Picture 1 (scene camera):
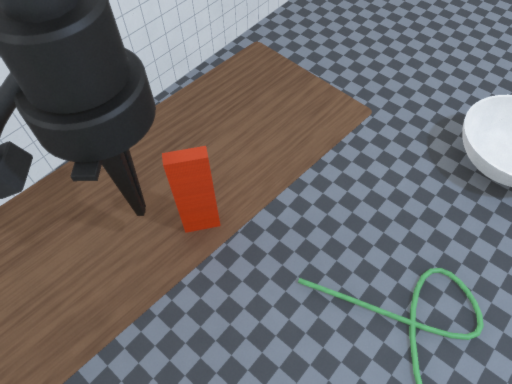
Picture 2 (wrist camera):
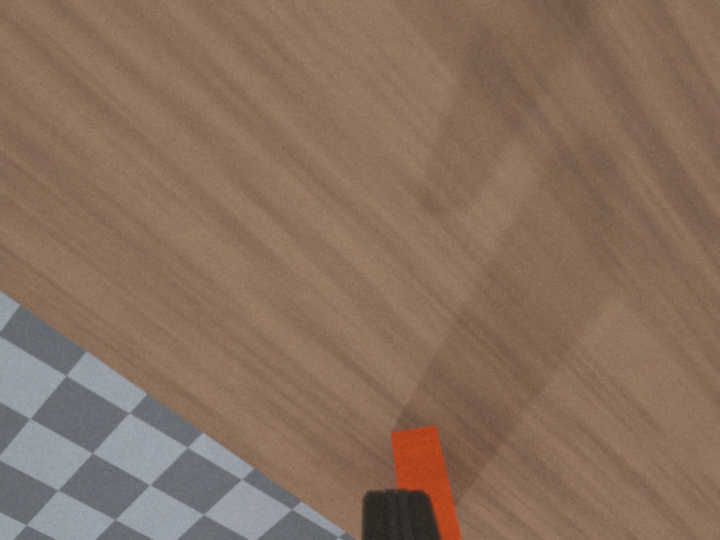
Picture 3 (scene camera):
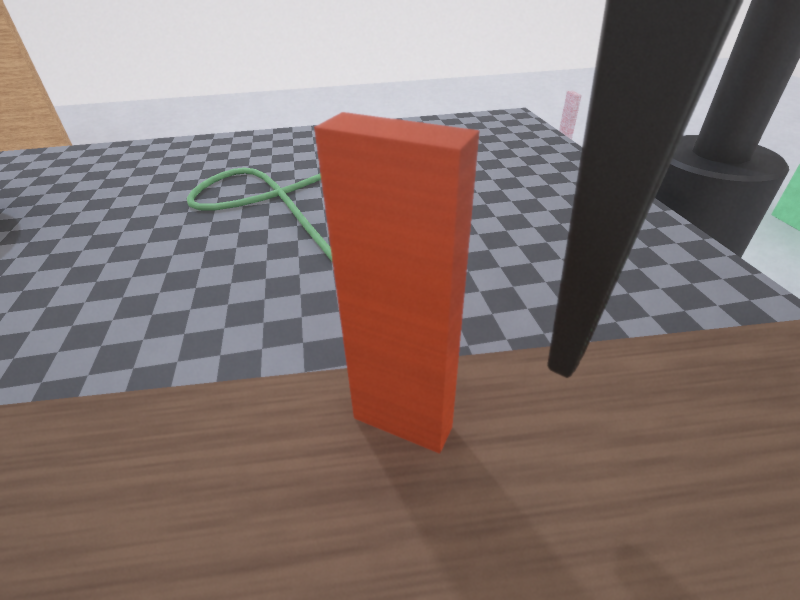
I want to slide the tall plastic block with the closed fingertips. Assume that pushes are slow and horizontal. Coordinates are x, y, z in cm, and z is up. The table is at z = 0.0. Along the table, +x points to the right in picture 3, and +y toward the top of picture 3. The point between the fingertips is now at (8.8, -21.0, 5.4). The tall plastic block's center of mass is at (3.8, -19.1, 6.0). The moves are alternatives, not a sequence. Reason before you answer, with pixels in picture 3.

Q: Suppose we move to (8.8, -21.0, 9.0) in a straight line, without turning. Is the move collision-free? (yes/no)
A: Path of the gripper's tip: (564, 363) to (594, 267)
Height above the table: 5.4 cm to 9.0 cm
Nothing is in the way.
Answer: yes

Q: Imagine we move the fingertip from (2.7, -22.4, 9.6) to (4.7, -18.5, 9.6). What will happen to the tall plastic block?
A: Center of mass: (399, 313)
Path: (346, 288) to (425, 204)
The push is 9.6 cm up, and the edge of the base is 0.7 cm past the center of mass.
Tipping takes table friction over about 0.1, and most tables have more.
Answer: It starts to tip over.
